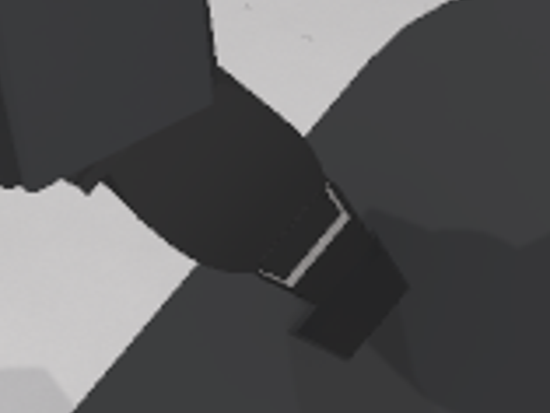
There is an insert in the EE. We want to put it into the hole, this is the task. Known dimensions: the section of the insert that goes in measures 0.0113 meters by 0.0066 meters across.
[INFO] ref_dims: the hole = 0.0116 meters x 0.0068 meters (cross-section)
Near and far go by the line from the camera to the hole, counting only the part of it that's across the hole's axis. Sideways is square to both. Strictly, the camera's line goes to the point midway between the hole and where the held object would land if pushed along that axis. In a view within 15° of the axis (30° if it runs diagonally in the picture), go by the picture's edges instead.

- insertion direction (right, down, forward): [0.59, 0.45, 0.67]
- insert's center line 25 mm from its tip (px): (194, 153)
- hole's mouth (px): (354, 303)

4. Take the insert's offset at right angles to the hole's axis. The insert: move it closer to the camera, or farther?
Closer

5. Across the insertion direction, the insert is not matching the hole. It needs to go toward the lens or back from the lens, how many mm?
Toward the lens, 4 mm.
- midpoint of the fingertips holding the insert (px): (21, 51)

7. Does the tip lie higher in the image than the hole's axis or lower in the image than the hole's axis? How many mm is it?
higher, 2 mm

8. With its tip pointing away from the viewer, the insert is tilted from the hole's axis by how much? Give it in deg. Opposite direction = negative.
6.7

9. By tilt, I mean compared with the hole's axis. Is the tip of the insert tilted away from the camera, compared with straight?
Yes
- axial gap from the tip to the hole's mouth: 3 mm
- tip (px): (325, 254)
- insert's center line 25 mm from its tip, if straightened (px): (175, 136)
